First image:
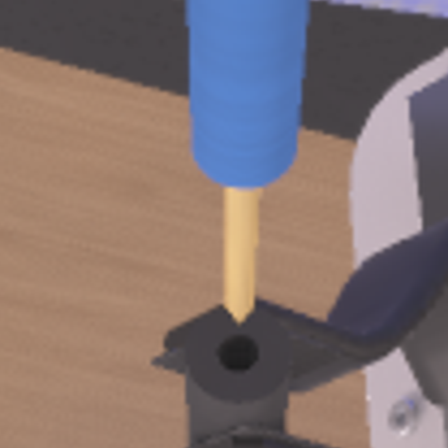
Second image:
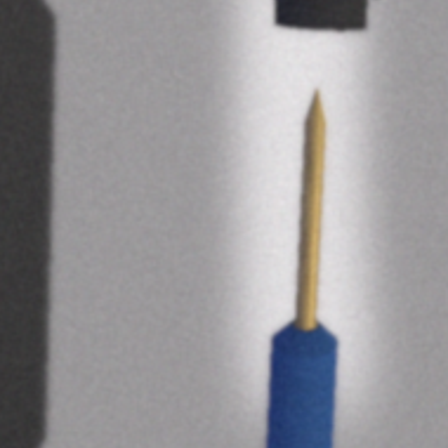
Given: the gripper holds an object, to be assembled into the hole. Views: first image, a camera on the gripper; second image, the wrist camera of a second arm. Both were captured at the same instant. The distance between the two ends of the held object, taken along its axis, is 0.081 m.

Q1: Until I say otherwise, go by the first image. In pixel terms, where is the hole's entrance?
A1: x=238, y=352

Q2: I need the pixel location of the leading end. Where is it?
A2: x=239, y=321

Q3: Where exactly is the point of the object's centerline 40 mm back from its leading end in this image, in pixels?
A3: x=246, y=63

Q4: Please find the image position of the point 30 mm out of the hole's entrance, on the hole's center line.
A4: x=243, y=188

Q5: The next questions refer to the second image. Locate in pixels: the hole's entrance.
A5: x=320, y=26

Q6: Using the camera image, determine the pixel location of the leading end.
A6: x=317, y=87

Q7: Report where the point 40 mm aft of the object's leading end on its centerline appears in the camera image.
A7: x=300, y=422

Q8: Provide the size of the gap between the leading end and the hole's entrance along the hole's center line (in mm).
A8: 6.7 mm

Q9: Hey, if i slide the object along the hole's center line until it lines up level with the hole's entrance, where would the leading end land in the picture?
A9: x=320, y=26

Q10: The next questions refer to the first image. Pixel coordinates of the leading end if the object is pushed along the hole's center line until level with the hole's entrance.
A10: x=238, y=352

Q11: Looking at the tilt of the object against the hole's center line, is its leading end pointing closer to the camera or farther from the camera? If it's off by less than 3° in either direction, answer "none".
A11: none
